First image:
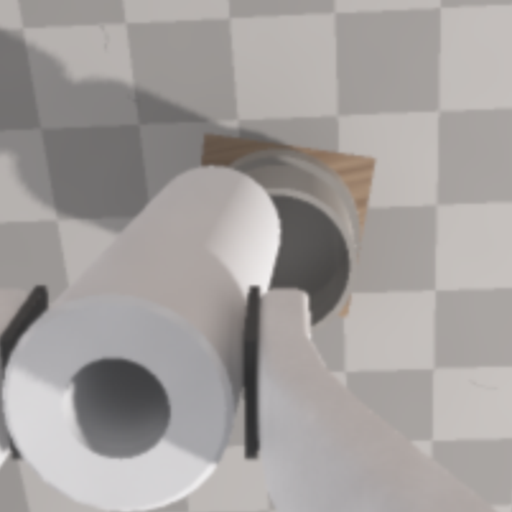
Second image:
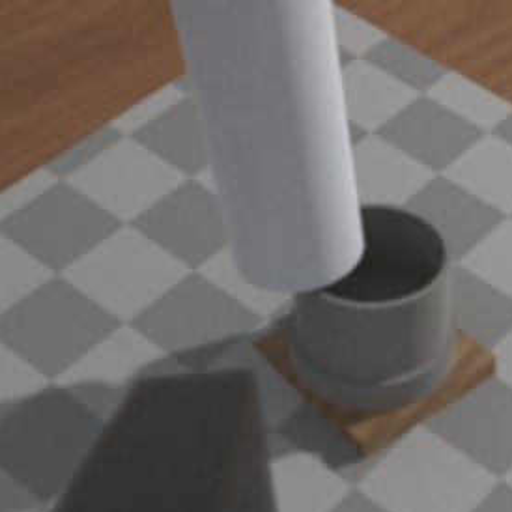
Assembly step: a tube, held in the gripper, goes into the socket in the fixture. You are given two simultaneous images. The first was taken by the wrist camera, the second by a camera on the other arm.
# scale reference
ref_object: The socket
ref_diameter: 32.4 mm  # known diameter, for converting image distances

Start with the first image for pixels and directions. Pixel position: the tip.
(214, 231)
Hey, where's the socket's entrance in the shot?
(276, 266)
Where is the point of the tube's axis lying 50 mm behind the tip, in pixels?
(180, 292)
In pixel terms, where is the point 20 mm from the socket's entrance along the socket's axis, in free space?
(274, 298)
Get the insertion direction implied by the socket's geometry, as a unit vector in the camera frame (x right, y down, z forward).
[0.01, -0.39, 0.92]
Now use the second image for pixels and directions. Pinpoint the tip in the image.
(298, 250)
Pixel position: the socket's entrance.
(371, 252)
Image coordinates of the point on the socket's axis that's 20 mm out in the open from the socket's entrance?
(370, 176)
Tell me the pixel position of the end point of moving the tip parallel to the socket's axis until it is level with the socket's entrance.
(299, 264)
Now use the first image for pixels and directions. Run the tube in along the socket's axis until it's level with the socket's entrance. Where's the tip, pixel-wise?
(215, 226)
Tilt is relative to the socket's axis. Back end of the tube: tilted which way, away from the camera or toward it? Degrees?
Toward the camera, 5°
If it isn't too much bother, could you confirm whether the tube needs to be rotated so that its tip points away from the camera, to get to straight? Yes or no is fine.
No
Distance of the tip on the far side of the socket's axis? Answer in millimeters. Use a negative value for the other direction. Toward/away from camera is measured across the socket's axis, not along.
-7.1
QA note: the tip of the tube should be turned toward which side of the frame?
Left
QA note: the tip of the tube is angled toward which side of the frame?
Right
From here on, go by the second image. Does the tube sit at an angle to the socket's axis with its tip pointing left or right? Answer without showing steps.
right
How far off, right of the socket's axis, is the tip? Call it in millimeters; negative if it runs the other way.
-15.7
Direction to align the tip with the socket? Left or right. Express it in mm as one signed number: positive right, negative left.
15.7
